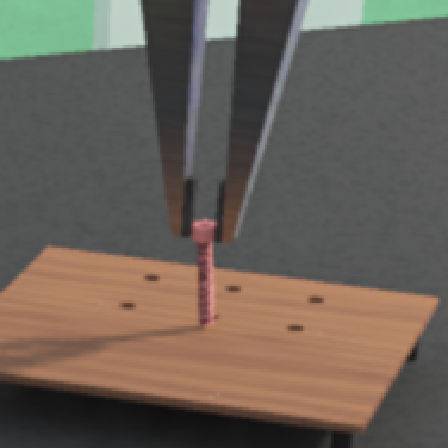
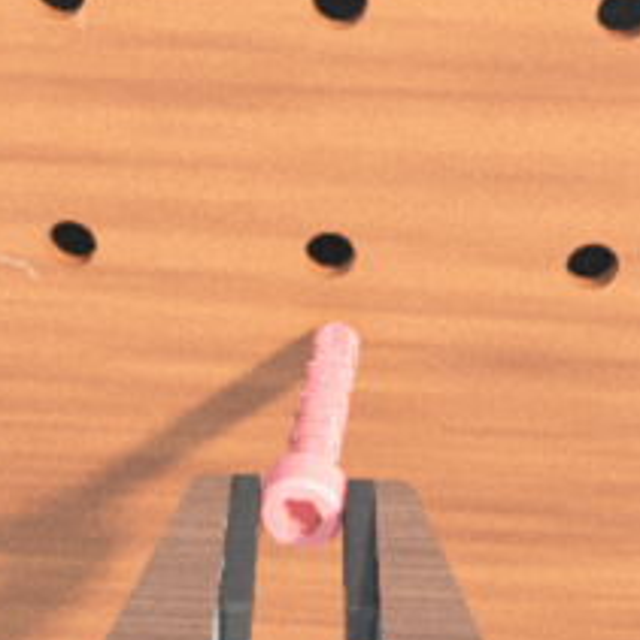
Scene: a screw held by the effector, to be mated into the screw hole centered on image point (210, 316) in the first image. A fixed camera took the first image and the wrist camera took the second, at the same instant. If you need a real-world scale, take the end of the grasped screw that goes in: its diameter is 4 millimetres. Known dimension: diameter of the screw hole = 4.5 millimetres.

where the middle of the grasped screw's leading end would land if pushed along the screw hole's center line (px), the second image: [336, 335]
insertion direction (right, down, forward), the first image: [-0.01, 0.88, 0.48]
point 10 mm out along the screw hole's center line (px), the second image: [325, 311]
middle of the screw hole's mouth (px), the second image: [329, 255]
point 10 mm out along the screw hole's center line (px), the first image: [212, 279]
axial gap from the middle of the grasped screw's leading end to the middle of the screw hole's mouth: 1.2 mm
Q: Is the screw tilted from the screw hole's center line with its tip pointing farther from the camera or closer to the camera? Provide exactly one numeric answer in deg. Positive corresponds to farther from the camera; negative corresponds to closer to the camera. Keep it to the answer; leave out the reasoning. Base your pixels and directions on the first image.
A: -1
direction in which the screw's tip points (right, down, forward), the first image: [0.06, 0.89, 0.45]
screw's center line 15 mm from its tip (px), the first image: [205, 265]
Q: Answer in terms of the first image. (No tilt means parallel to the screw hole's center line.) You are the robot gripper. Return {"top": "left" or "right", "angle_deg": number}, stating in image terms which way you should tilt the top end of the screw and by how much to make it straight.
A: {"top": "right", "angle_deg": 4}
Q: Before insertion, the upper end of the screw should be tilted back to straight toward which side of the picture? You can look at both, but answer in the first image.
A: Right
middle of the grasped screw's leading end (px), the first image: [206, 323]
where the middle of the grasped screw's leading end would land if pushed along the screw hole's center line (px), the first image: [205, 327]
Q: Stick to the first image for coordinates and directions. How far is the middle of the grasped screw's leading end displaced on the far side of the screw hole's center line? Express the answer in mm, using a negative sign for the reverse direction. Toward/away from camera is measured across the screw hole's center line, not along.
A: -7.8
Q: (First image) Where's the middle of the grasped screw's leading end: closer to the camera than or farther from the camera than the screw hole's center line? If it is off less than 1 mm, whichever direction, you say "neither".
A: closer
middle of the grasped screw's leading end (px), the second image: [336, 342]
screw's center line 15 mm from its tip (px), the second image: [316, 436]
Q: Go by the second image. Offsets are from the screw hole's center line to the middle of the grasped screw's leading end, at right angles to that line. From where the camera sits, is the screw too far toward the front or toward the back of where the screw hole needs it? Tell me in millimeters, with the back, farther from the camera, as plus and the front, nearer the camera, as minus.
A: +7.8 mm
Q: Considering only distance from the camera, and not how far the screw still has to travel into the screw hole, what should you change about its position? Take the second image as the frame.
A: Move it closer to the camera
